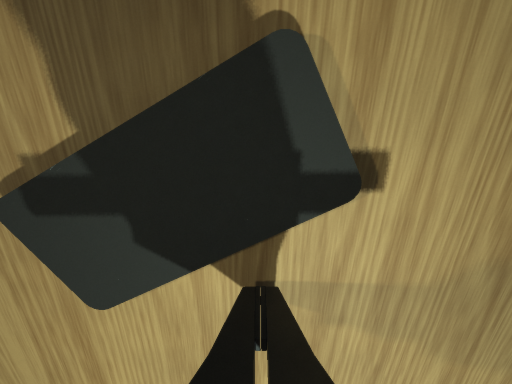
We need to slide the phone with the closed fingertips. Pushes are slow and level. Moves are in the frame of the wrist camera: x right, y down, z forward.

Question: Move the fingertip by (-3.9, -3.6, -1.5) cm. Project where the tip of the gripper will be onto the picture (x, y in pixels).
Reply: (172, 221)

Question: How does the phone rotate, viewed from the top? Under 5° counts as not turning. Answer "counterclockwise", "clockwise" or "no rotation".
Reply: clockwise
